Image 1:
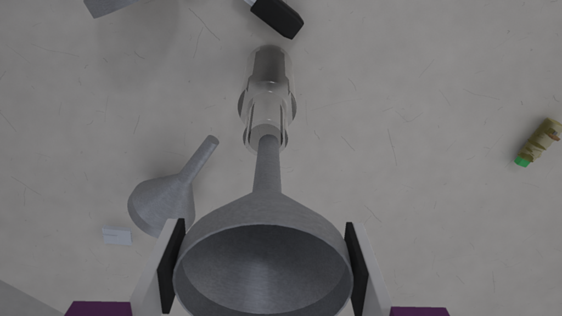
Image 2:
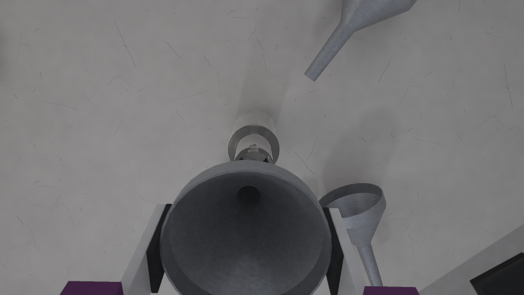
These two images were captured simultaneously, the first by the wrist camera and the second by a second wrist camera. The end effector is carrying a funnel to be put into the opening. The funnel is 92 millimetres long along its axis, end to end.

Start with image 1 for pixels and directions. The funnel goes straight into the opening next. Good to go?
Yes. It's lined up and straight, so guide it straight in.
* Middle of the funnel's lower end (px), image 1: (268, 142)
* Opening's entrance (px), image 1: (265, 139)
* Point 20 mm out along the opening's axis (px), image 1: (264, 160)
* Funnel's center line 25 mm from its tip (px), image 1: (267, 170)
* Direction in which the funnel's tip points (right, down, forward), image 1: [-0.01, -0.55, 0.84]
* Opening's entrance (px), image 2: (253, 166)
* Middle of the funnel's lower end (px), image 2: (250, 165)
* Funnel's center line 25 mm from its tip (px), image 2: (249, 180)
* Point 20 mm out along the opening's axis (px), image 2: (253, 177)
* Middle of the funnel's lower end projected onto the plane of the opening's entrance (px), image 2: (250, 164)
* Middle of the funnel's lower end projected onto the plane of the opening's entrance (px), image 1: (268, 141)

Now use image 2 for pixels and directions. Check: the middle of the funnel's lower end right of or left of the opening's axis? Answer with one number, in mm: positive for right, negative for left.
-1.8

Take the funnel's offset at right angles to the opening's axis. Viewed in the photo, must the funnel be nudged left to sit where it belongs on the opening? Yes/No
No
